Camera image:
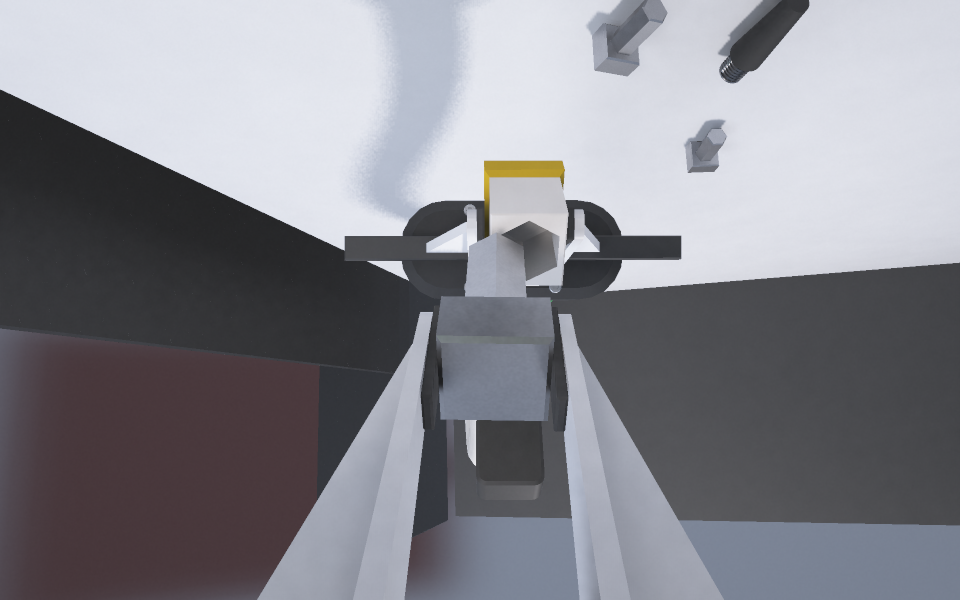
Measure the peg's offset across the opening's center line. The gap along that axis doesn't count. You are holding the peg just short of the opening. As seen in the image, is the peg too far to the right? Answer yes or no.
No
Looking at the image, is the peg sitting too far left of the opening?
Yes
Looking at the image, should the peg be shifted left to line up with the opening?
No
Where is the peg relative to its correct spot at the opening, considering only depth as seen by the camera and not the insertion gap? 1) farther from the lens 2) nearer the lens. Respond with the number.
2
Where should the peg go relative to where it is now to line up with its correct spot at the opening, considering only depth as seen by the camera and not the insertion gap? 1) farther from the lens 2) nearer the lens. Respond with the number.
1
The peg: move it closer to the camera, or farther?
Farther
